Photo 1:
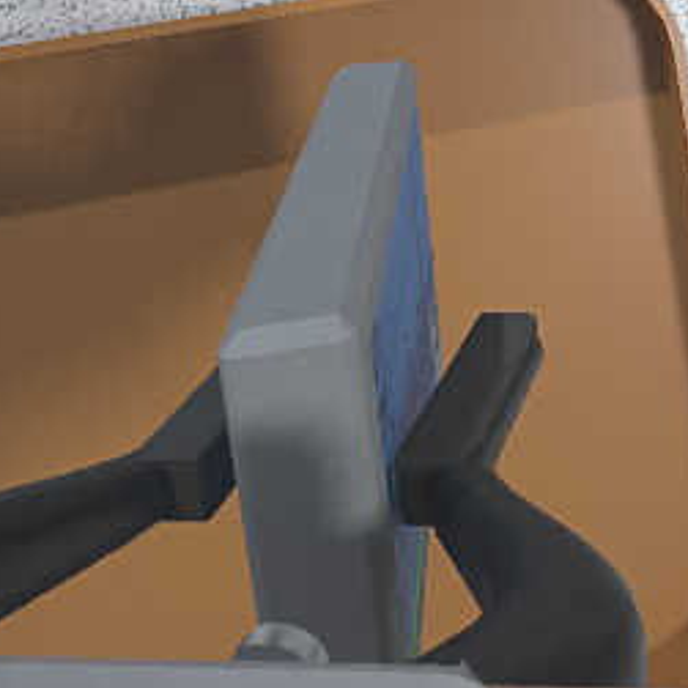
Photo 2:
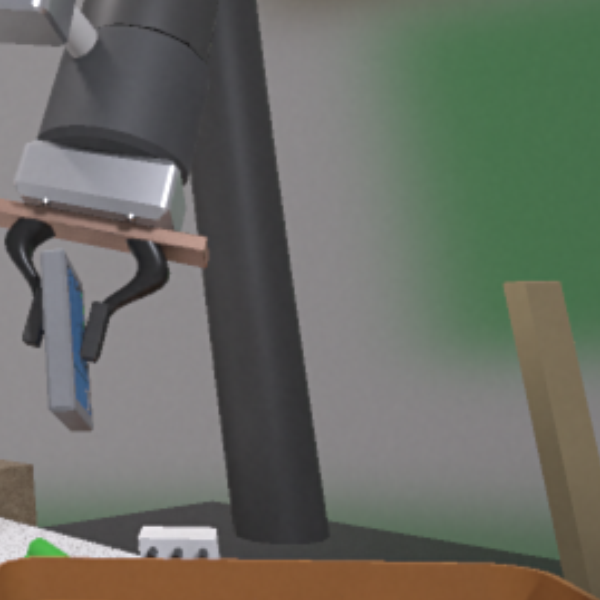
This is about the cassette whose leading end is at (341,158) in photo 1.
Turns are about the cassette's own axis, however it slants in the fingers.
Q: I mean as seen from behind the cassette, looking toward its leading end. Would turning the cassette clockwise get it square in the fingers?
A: No
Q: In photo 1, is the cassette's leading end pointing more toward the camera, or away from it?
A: Toward
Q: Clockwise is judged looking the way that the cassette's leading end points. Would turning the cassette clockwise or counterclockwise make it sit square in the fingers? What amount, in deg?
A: 18° counterclockwise
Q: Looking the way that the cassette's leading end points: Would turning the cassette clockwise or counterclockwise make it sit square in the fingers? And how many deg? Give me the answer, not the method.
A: 18° counterclockwise
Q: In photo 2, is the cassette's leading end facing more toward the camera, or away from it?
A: Toward
